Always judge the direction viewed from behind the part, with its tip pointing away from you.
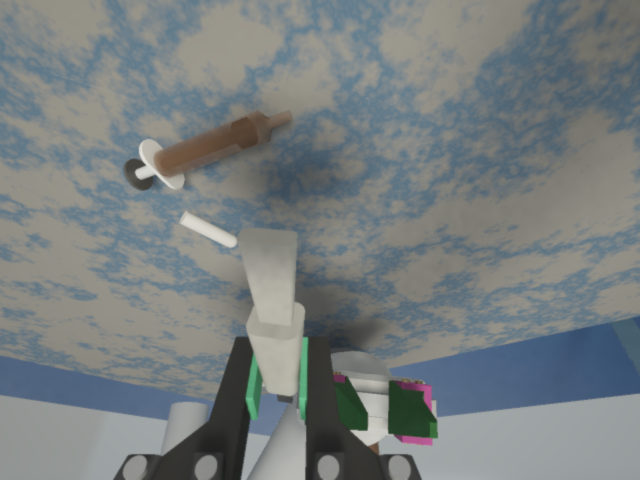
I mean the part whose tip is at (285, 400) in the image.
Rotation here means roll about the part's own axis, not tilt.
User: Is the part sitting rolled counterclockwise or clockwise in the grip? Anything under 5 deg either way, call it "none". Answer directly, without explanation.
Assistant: Clockwise
